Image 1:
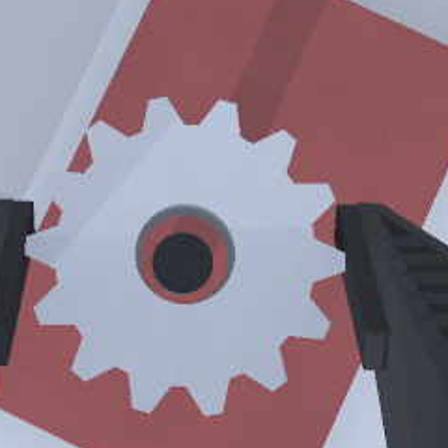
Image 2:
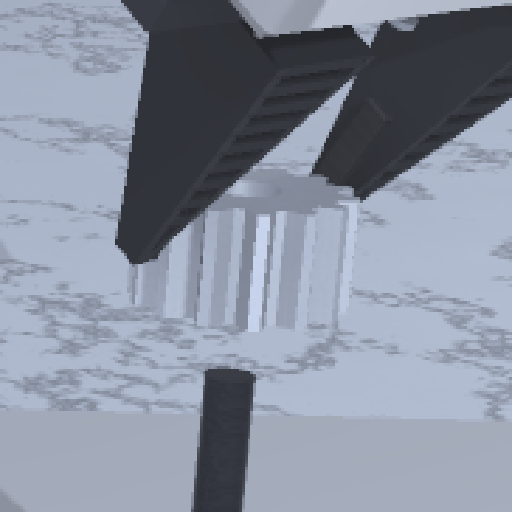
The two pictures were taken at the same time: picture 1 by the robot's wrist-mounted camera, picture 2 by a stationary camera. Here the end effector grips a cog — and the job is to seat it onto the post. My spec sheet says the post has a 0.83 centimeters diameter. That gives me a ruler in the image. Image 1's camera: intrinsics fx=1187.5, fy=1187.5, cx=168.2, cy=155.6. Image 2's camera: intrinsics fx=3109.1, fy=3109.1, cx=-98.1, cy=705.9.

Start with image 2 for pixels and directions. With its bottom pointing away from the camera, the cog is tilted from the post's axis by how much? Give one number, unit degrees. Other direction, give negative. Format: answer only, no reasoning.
0
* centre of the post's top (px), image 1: [182, 262]
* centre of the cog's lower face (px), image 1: [183, 259]
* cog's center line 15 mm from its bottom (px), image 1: [184, 255]
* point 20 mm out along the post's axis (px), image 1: [184, 257]
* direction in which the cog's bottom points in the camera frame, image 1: [0.00, 0.12, 0.99]
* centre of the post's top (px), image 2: [230, 374]
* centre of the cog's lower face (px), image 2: [237, 301]
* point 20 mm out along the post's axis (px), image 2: [241, 253]
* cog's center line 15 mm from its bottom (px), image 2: [245, 209]
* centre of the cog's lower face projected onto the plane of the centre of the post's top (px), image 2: [230, 374]
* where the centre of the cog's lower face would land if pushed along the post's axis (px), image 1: [182, 262]
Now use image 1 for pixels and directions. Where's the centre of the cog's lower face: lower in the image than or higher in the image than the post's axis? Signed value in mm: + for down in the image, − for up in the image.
0
